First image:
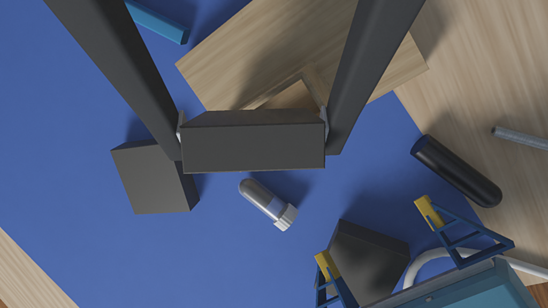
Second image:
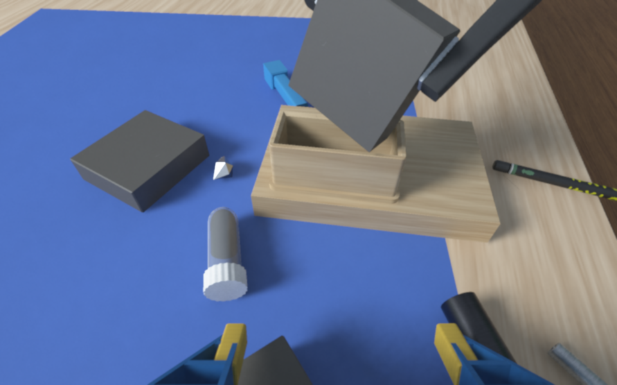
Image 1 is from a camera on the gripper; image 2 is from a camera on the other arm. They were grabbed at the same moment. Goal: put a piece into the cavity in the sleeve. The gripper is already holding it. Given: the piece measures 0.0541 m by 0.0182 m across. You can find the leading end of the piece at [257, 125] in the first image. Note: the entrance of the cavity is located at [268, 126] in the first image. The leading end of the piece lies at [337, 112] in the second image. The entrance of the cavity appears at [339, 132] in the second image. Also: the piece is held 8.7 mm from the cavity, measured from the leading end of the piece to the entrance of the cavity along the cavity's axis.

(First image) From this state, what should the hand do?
Tilt the piece's back end 16 degrees to the left and 10 degrees toward the bottom of the picture, pivoting on its leading end. Turn it 32 degrees anticlockwise, as seen from its back end. Shift the piece 4 mm to the right and 3 mm toward the bottom of the picture. Then push it straight in.
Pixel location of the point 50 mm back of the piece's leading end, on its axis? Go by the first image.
[254, 143]
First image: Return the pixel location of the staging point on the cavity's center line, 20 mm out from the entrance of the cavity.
[258, 137]
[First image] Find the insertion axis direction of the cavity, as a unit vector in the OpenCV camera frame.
[0.24, -0.37, 0.90]
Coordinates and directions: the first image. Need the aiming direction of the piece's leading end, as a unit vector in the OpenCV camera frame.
[-0.03, -0.22, 0.97]
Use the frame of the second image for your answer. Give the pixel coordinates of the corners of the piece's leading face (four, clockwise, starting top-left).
[289, 86], [309, 78], [385, 138], [368, 152]
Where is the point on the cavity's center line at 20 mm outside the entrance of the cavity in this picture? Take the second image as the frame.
[342, 98]
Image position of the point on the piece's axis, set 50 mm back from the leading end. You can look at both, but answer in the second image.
[384, 19]
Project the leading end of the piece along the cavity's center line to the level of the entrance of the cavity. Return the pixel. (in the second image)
[336, 126]
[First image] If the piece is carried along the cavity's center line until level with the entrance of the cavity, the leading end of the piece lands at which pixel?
[261, 121]
